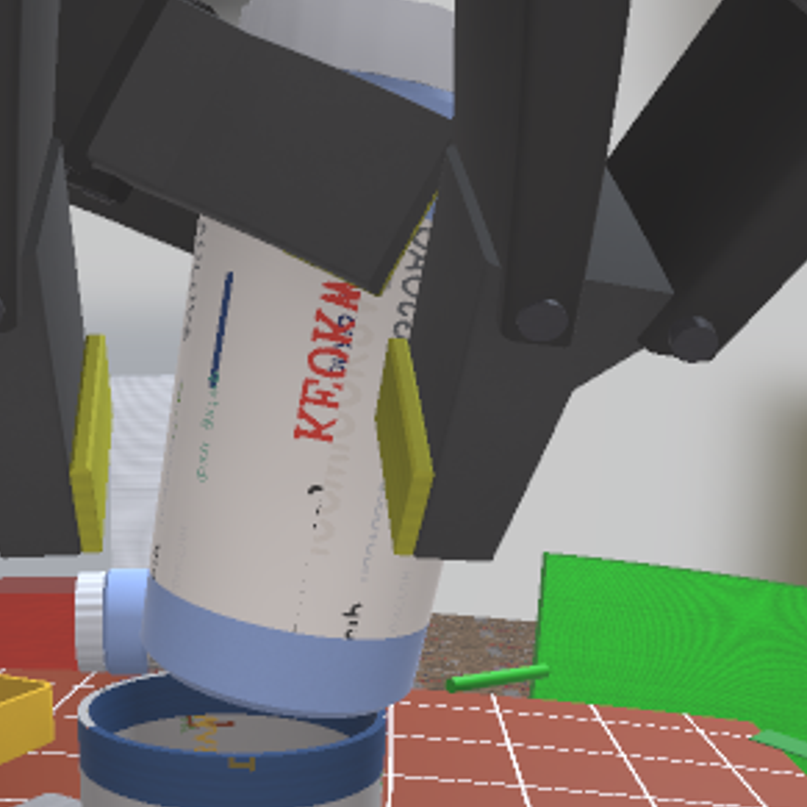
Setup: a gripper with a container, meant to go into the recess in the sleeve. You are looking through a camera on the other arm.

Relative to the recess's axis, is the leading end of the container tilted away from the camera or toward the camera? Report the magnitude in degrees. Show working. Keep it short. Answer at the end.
If it were straight, the container would be seen about 76° from end-on
It's seen about 69° from end-on
Its top leans 76 - 69 = 7° toward the camera, so its leading end points away from the camera
Final answer: 7 deg away
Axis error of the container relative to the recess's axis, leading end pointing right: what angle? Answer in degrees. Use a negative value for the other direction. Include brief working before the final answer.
Leading end at [276, 661]
50 mm back along its center line: [329, 380]
If it were straight, that would be at [281, 374]
The difference has a component of 45.9 px right
At about 6.18 px/mm, that's 45.9 / 6.18 = 7.4 mm
Its top leans asin(7.4 / 50) = 9° that way, so its leading end points left
Final answer: -9
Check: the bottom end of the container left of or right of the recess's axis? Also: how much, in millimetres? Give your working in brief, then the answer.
Leading end at [276, 661], recess at [232, 705]
Gap along the axis ≈ 8.9 mm
Pushed straight in, it lands at [274, 709]
Its miss has a component of 42.5 px right
Scale that way ≈ 5.59 px/mm
Offset = 42.5 / 5.59 = 7.6 mm
Final answer: 7.6 mm right
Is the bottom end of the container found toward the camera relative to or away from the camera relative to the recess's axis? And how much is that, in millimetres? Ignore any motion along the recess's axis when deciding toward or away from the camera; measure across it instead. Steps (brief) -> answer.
Leading end at [276, 661], recess at [232, 705]
Gap along the axis ≈ 8.9 mm
Pushed straight in, it lands at [274, 709]
Its miss has a component of 2.9 px toward the camera
Scale that way ≈ 1.57 px/mm
Offset = 2.9 / 1.57 = 1.8 mm
Final answer: 1.8 mm toward
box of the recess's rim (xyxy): [88, 670, 376, 752]
